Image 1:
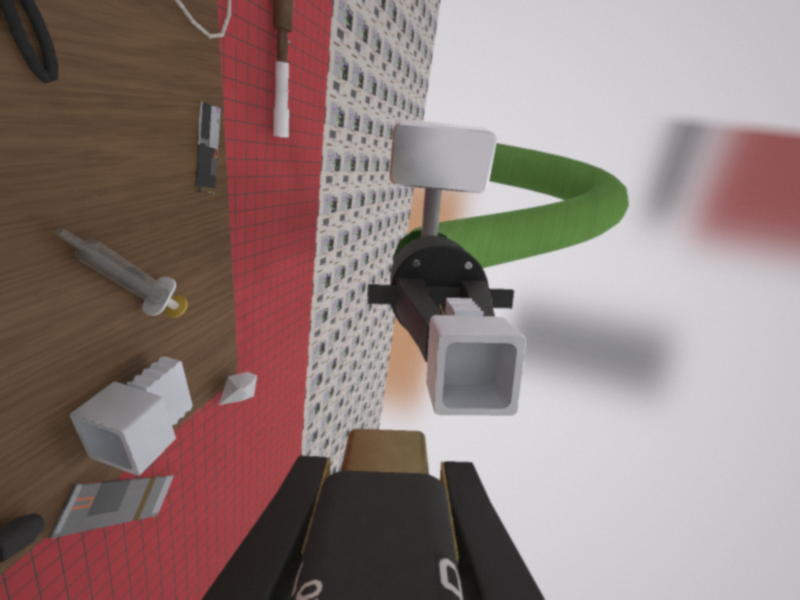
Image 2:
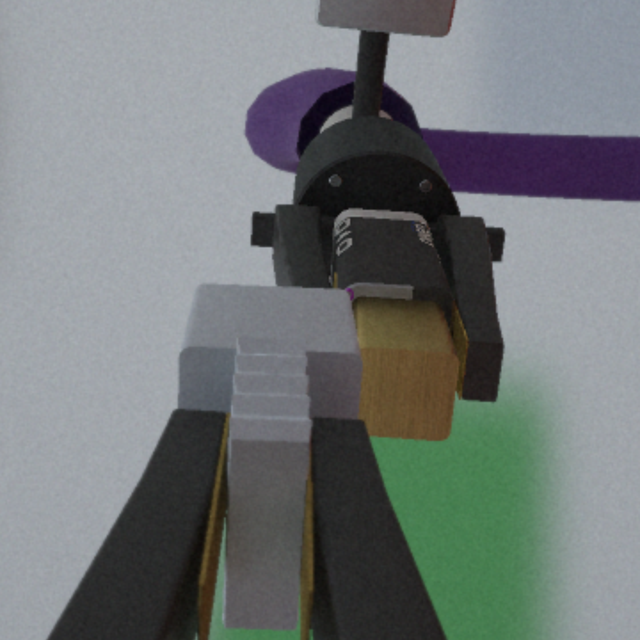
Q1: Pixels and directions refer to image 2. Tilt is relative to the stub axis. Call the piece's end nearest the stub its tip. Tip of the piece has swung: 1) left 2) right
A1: 1
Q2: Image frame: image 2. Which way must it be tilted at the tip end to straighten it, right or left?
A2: right
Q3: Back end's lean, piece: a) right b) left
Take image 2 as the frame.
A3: a
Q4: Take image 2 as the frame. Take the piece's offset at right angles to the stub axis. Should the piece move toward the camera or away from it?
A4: away
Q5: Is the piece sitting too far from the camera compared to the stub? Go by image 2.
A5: No
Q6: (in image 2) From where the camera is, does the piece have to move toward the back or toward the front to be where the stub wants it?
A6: back
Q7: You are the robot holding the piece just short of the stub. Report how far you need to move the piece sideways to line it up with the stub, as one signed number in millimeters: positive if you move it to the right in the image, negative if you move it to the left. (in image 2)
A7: +31.1 mm
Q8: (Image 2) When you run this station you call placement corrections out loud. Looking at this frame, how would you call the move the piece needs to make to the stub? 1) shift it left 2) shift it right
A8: 2
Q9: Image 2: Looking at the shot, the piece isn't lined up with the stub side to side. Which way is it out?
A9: Left
